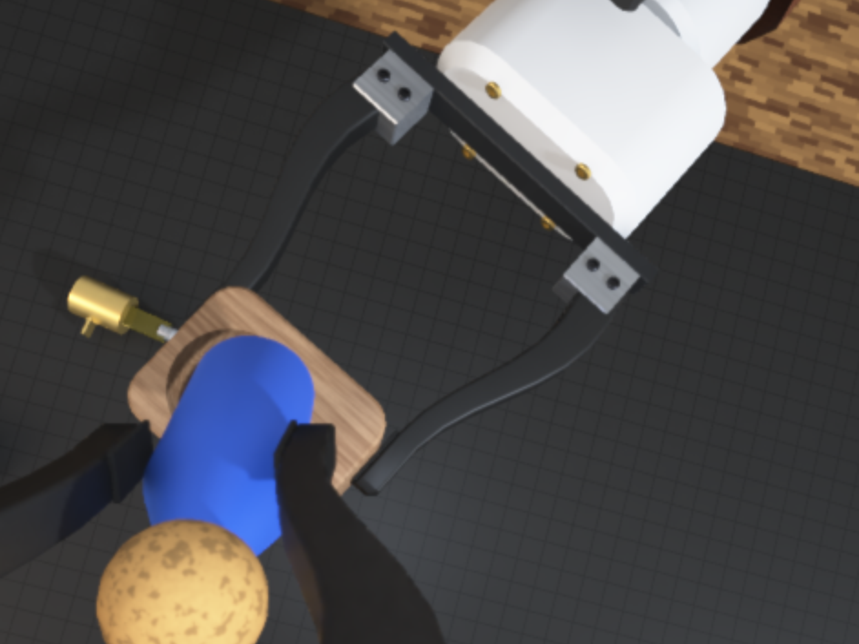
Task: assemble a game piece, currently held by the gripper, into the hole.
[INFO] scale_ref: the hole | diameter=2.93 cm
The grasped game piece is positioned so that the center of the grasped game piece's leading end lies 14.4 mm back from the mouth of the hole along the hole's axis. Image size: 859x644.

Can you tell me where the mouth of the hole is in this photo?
(229, 389)

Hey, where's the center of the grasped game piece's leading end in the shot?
(254, 390)

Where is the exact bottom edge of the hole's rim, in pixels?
(228, 451)

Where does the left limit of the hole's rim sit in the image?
(166, 388)

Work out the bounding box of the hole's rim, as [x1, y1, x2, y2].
[166, 329, 292, 451]

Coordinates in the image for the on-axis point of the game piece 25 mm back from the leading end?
(236, 445)

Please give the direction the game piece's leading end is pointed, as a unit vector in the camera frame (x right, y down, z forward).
[-0.05, -0.51, 0.86]

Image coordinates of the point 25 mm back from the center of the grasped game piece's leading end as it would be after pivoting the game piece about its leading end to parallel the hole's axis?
(238, 367)

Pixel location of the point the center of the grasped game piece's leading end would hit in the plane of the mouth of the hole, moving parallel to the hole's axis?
(262, 401)

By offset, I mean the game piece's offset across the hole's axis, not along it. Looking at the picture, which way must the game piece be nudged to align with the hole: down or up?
Up

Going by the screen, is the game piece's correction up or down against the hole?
The correction is up on the screen.

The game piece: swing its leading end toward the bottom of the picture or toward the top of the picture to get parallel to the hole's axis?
down

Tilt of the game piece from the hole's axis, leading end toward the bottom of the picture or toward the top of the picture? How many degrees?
34.7 deg up

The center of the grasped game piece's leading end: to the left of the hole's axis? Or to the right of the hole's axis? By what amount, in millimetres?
8 mm right

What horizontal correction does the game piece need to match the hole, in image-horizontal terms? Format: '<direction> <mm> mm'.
left 8 mm

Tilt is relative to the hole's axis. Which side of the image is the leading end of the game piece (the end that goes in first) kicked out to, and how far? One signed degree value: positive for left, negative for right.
-1.7°

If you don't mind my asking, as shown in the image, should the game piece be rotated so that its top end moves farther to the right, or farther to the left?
Its top end should move 1.7° farther to the right.
